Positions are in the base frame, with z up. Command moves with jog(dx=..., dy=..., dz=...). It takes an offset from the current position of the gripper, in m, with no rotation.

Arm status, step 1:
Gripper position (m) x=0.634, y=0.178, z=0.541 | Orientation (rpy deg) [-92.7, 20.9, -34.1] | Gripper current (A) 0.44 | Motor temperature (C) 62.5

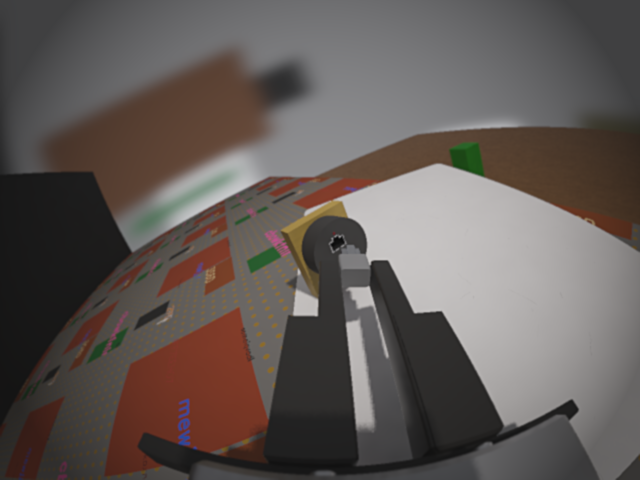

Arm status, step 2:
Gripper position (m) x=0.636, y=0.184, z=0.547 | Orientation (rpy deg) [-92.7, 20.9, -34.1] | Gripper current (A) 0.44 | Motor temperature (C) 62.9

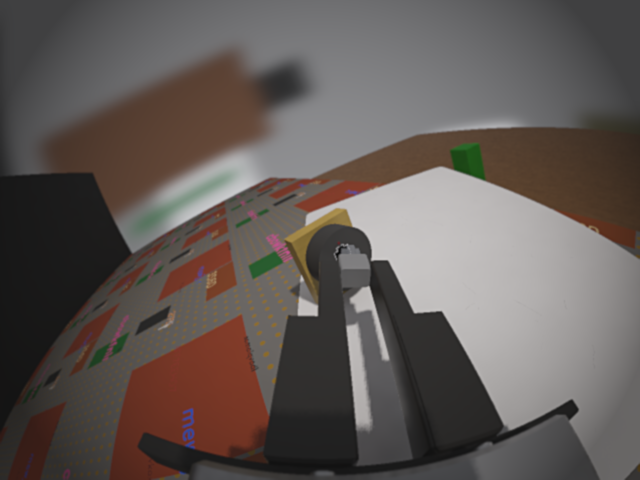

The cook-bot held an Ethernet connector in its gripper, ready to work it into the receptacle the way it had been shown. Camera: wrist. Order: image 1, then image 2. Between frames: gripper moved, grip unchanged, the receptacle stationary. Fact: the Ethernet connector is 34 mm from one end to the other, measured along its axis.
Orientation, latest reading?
[-92.7, 20.9, -34.1]

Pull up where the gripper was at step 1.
x=0.634, y=0.178, z=0.541
